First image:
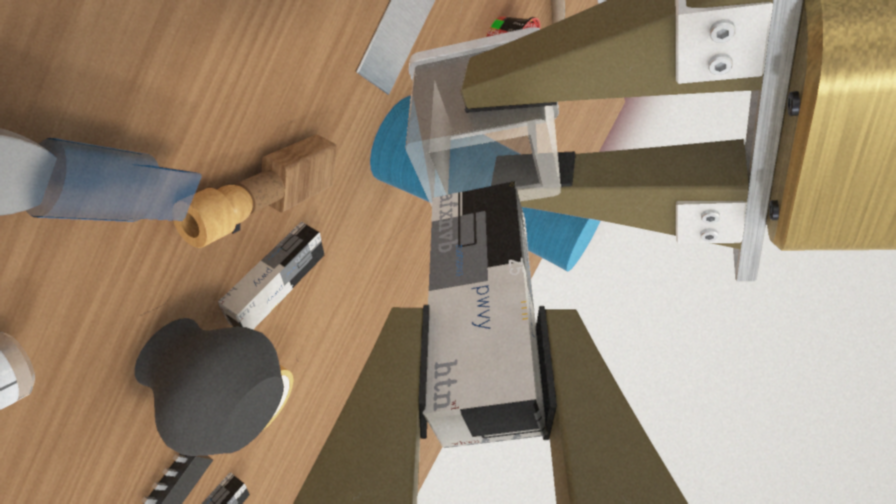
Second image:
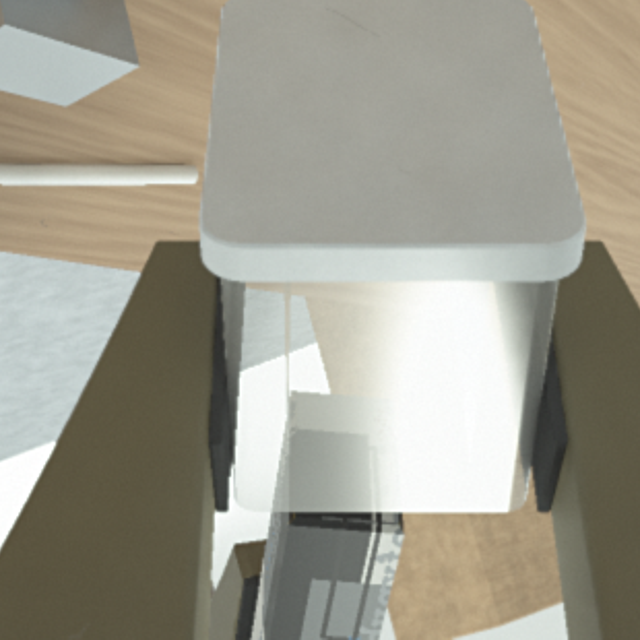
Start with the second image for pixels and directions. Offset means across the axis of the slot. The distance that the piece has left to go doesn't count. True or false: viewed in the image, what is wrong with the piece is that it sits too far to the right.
False

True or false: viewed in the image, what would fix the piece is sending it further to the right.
True

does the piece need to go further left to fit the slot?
no

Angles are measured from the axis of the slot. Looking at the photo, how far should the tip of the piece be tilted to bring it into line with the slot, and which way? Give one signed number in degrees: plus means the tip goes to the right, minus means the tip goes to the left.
-7°

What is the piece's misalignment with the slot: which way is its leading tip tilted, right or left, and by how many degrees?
Right, 7 degrees

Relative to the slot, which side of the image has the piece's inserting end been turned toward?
Right

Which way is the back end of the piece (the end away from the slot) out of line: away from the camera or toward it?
Toward it

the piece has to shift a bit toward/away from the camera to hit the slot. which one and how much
toward, 0.7 mm

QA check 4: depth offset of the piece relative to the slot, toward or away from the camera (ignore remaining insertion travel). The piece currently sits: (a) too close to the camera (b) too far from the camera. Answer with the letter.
b
